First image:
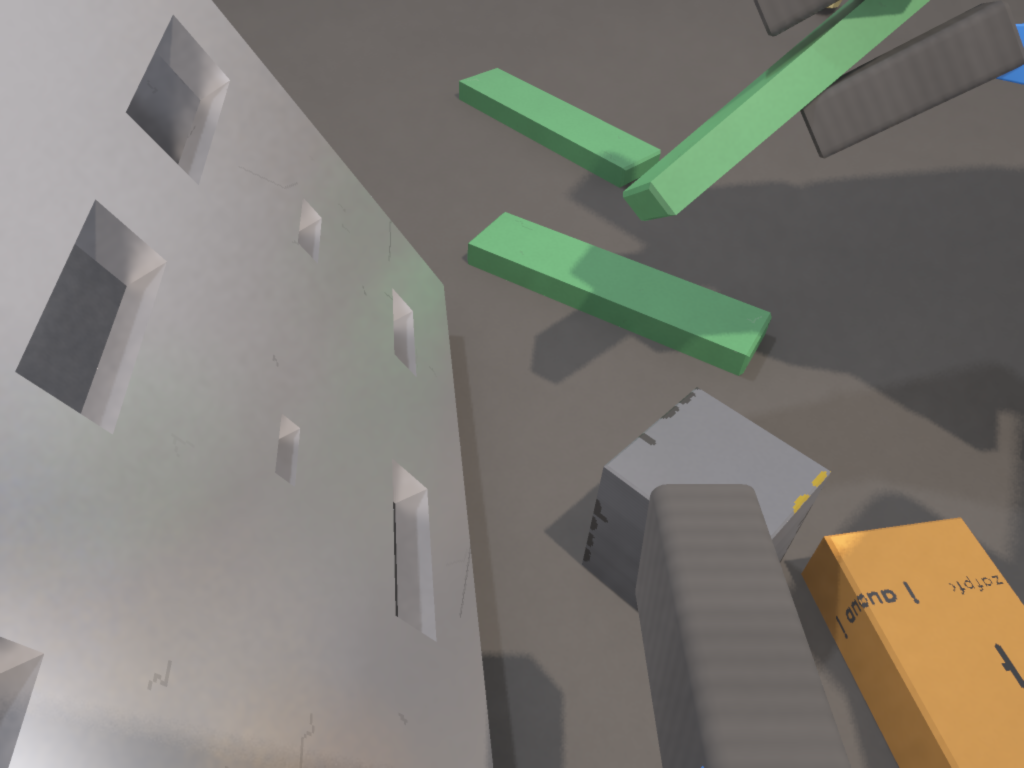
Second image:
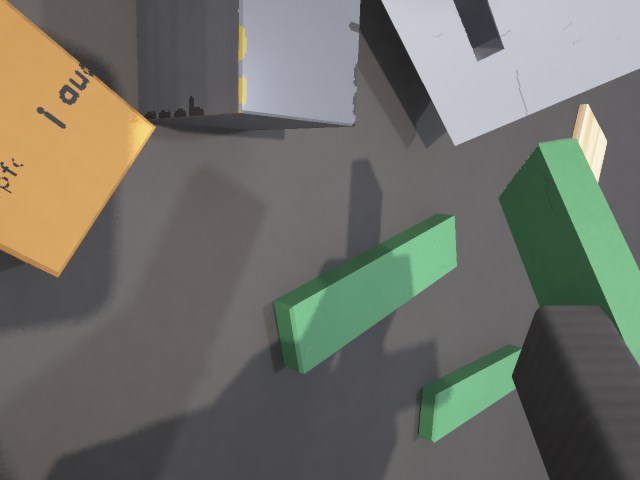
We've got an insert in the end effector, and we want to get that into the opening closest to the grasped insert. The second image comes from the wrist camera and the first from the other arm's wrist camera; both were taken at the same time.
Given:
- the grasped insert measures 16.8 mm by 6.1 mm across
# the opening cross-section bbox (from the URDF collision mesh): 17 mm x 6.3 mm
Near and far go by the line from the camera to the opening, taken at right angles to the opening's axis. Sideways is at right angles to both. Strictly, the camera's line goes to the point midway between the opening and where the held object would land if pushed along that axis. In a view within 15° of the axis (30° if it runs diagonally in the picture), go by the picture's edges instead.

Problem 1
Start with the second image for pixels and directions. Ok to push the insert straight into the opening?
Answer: Not yet. Tilt the insert's rear end 20° towards the camera, pivoting on its tip. Twist it 31° counterclockwise, as seen from its rear end. Move the insert 0.8 mm right and 1.2 mm towards the camera. Then slide it straight in.
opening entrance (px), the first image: [404, 331]
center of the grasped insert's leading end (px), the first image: [644, 205]
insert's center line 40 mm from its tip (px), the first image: [841, 38]
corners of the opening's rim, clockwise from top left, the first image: [392, 288], [412, 311], [416, 377], [394, 354]
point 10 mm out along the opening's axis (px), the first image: [453, 305]
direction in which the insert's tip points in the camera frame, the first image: [-0.76, 0.64, 0.03]
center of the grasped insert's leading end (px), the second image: [532, 167]
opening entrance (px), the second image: [479, 24]
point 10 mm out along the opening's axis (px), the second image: [489, 48]
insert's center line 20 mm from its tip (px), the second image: [580, 280]
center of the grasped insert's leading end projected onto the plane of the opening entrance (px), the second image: [477, 31]
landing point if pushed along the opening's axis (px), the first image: [406, 329]
